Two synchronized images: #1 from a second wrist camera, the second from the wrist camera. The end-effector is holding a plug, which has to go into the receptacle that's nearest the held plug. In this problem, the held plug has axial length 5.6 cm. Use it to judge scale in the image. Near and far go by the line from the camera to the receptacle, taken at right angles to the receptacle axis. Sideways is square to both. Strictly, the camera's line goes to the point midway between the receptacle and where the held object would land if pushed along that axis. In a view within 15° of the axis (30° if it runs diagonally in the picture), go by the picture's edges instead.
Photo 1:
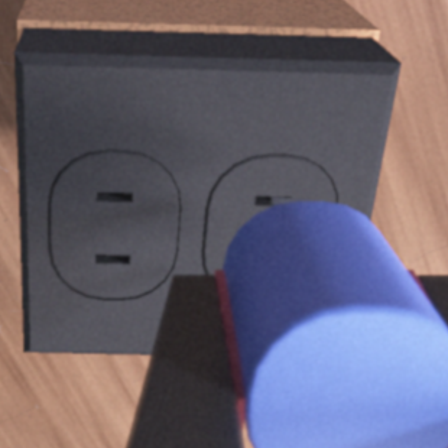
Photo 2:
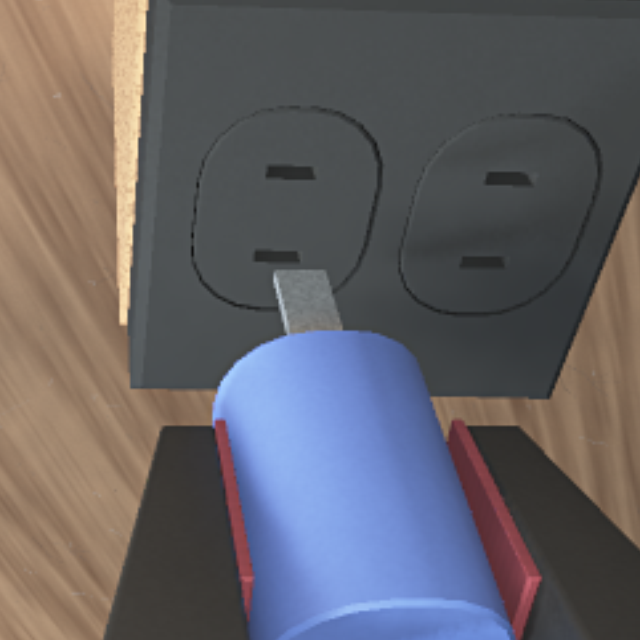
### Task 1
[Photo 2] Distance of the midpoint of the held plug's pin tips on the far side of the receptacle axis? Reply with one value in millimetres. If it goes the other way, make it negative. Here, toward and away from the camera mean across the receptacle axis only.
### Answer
6
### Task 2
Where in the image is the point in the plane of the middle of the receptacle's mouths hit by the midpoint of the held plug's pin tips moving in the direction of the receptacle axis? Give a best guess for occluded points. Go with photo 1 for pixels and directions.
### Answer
(272,203)
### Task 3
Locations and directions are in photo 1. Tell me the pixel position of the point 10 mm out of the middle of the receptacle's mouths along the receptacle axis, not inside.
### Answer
(277,256)
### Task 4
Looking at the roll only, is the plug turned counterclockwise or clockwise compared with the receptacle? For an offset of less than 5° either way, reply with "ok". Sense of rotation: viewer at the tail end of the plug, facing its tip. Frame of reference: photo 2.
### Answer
ok
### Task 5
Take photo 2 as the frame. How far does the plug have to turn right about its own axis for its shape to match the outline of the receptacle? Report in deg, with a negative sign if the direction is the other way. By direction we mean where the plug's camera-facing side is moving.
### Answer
2
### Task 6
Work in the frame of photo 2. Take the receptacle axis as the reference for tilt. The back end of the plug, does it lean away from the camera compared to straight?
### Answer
Yes
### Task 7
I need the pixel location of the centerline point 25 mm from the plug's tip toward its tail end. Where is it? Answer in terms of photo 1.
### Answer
(310,296)
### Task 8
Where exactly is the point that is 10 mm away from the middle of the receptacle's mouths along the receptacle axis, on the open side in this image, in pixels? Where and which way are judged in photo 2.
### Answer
(294,254)
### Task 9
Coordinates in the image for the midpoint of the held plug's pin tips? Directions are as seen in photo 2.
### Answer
(291,312)
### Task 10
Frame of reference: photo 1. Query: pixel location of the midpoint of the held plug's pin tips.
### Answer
(286,237)
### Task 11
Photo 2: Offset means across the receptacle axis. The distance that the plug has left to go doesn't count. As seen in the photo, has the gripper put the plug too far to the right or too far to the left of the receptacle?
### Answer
It has put it too far to the left.
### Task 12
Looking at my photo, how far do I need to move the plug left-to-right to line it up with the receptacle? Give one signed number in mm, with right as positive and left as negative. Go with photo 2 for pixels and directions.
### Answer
+2 mm
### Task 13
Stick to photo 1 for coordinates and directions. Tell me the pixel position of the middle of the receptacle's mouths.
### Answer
(269,232)
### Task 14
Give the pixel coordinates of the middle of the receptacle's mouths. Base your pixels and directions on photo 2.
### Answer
(284,215)
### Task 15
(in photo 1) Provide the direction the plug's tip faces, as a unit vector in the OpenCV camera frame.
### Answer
[0.04, -0.44, 0.90]
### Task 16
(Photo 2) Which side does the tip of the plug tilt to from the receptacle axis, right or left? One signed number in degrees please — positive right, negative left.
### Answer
-1
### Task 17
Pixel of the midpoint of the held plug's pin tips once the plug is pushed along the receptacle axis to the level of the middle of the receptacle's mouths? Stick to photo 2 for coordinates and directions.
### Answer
(278,253)
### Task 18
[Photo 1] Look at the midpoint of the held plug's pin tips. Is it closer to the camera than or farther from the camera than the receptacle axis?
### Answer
Closer
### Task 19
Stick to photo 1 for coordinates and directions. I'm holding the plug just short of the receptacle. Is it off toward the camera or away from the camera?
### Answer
It's off toward the camera.
